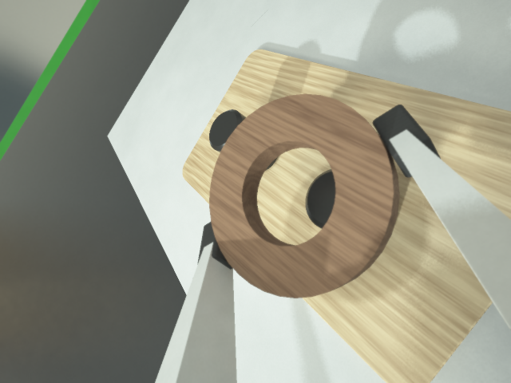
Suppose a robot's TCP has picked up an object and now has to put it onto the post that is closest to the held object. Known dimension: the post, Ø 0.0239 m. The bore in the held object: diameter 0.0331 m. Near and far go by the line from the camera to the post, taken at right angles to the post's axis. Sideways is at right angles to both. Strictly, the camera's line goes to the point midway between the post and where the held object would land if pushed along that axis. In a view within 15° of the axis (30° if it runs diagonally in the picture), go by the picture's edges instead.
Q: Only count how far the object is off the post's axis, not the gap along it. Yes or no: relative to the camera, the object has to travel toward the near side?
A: Yes

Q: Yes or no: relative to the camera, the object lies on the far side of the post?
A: Yes

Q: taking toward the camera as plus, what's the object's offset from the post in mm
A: -3.7 mm

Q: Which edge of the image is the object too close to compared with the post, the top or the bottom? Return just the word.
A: bottom

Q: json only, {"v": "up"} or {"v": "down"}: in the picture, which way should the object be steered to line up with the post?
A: {"v": "up"}

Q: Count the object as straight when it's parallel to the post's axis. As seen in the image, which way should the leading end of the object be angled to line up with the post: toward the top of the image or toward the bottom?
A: bottom

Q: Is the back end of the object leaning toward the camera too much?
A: Yes

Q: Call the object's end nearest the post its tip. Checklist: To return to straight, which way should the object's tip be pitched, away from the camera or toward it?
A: The tip should be pitched 9° toward the camera.

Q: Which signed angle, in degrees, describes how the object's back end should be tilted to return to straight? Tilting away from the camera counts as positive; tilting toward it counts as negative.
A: +9°
